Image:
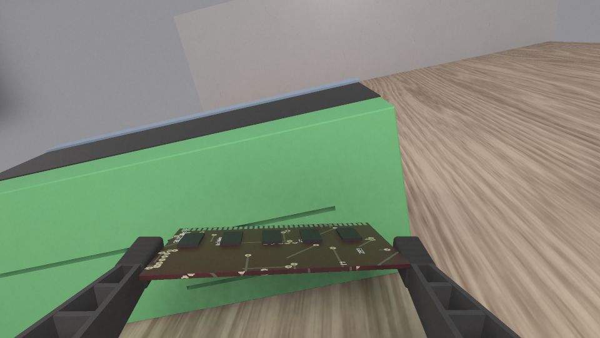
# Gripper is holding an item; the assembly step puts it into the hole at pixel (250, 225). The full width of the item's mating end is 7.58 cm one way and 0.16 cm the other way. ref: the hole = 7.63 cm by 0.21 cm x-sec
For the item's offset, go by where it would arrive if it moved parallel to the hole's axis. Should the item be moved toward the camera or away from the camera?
away from the camera
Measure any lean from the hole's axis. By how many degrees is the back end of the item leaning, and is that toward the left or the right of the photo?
2.1°, toward the right.
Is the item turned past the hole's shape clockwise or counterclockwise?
clockwise
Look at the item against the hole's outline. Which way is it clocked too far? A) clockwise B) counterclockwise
A
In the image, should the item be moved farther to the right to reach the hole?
No
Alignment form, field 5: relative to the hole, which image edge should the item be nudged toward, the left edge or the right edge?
Left edge
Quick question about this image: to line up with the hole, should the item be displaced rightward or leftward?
It should be displaced leftward.
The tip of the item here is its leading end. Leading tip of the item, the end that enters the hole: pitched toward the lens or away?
Away
